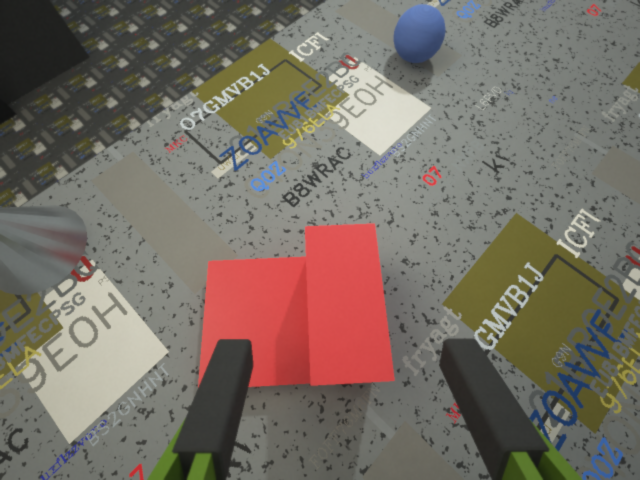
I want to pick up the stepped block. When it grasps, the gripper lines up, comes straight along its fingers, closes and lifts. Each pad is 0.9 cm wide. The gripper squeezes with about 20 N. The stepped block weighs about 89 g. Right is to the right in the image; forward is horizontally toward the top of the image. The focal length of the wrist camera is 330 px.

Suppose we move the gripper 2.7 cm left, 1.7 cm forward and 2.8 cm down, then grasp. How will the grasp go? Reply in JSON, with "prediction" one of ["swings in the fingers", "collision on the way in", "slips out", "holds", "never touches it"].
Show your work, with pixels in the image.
Open fingertips: (203, 314) and (348, 314)
Their height above the table: 2.0 cm
Way in: a finger hits the stepped block at (360, 381).
Answer: {"prediction": "collision on the way in"}

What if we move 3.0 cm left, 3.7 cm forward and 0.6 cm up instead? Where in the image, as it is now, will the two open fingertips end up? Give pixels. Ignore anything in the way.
(172, 242) and (346, 242)

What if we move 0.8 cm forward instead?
(254, 328) and (437, 328)

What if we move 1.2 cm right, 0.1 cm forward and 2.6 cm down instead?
(293, 353) and (446, 353)

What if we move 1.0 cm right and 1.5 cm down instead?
(287, 355) and (454, 355)

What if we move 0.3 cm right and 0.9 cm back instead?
(261, 384) and (455, 383)

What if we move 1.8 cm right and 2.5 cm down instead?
(309, 357) and (463, 357)

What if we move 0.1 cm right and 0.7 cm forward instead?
(258, 331) and (441, 331)
